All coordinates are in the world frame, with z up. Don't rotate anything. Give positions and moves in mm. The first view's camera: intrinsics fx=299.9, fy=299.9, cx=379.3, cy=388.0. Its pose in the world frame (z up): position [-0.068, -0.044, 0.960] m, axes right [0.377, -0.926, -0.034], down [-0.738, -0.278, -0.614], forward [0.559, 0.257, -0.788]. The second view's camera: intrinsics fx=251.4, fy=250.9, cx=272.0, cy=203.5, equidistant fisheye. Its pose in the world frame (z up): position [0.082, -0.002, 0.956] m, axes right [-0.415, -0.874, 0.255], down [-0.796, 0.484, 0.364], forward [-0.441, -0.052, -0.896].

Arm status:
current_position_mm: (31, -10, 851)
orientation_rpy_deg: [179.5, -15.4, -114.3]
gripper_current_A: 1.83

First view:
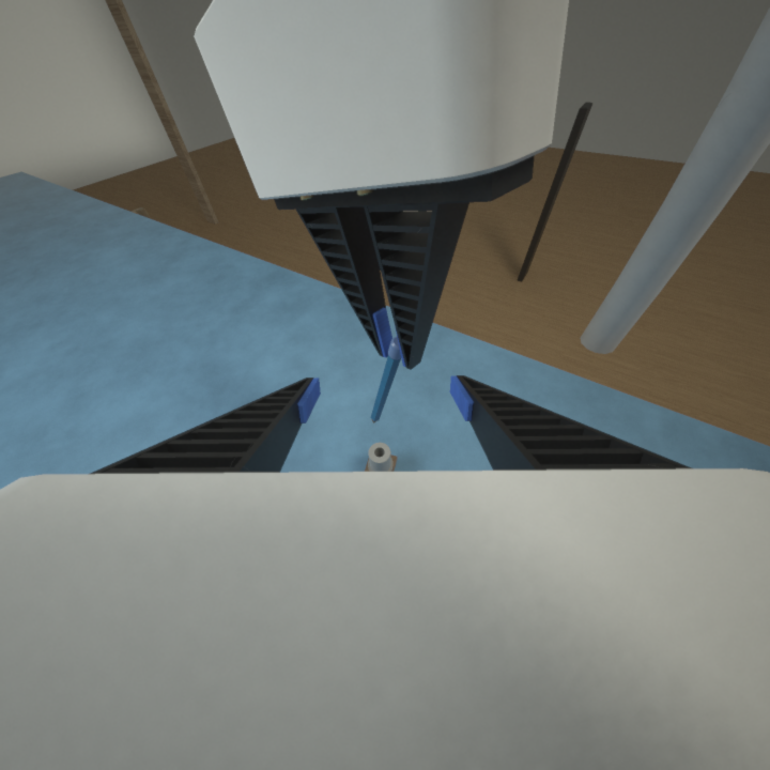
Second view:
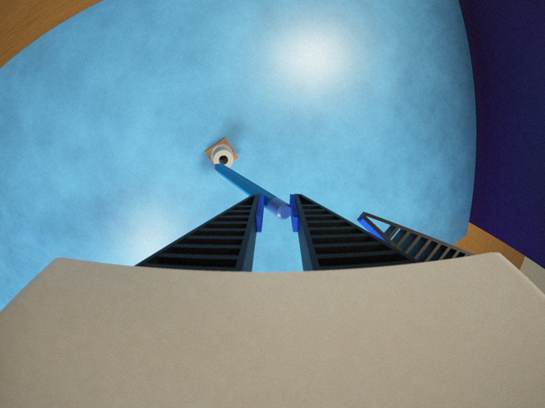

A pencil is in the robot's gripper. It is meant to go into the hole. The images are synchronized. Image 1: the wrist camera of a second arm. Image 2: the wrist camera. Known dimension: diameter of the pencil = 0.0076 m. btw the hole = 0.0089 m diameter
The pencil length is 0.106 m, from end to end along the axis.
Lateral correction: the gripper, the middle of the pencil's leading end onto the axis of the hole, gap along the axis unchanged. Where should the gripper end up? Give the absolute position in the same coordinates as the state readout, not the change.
(24, -17, 851)
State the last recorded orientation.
[179.5, -15.4, -114.3]
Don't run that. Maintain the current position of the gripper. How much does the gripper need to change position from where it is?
(0, 0, 0)
